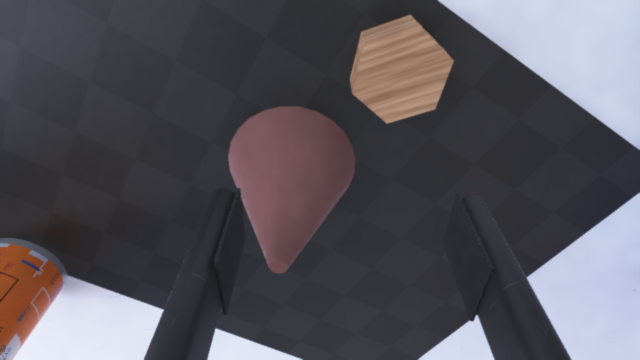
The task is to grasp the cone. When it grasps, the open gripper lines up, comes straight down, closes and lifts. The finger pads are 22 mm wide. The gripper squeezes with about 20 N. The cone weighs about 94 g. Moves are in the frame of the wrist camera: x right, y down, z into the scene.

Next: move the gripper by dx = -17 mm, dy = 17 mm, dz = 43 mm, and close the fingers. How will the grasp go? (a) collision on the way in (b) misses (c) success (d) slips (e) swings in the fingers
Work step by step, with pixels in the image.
Open fingertips: (224, 244) and (380, 248)
Their height above the table: 52 mm
Way in: clear.
The fingers overlap it by 23 mm from their tips.
Width at the pads: 25 mm
Once gripped, the pads press on it about 20° from head-on.
Weight: about 94 g
Center of mass: (289, 187), 5 mm horizontally from the middle of where it's gripped
The pads can hold that.
Answer: c
